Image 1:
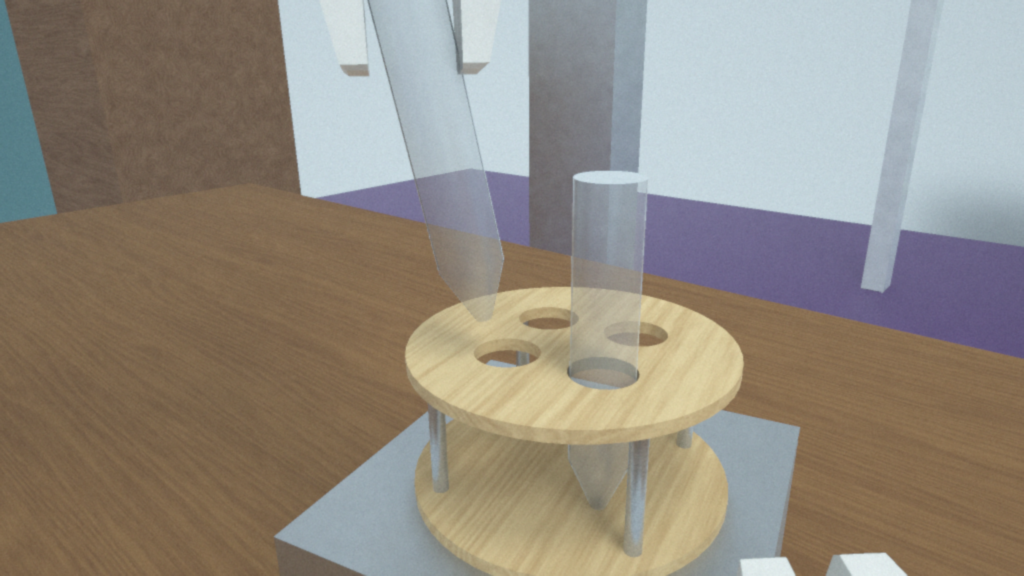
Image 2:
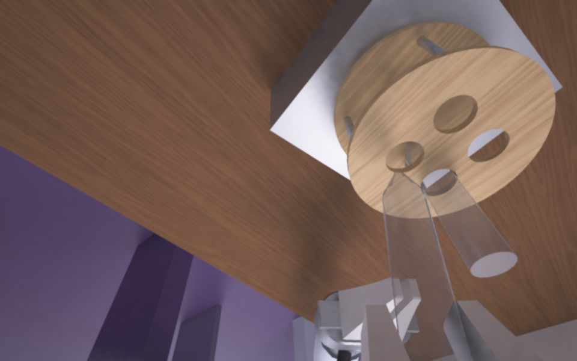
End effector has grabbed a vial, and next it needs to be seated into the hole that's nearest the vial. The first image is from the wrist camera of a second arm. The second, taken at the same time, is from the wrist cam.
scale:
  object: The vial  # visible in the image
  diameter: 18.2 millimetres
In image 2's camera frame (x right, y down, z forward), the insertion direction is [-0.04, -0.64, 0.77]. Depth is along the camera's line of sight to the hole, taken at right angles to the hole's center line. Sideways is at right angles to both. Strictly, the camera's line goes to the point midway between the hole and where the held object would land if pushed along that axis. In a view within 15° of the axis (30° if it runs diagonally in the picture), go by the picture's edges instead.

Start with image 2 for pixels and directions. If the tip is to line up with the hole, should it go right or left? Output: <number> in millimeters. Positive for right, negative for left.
6
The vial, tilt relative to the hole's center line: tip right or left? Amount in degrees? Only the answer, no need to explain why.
10 degrees right
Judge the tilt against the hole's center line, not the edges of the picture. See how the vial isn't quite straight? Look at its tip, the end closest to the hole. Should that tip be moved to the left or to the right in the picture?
Left
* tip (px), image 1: [484, 318]
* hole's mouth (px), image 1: [507, 352]
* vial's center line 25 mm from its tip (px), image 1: [464, 235]
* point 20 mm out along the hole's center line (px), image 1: [506, 287]
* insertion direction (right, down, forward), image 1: [0.01, 0.94, 0.34]
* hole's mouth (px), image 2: [404, 157]
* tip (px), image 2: [398, 174]
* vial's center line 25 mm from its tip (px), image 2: [405, 211]
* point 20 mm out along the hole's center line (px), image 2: [419, 182]
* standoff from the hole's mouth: 12 mm
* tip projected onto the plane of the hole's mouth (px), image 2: [391, 160]
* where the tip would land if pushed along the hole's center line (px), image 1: [485, 356]
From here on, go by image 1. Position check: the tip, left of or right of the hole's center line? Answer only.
left
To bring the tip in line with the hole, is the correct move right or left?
right
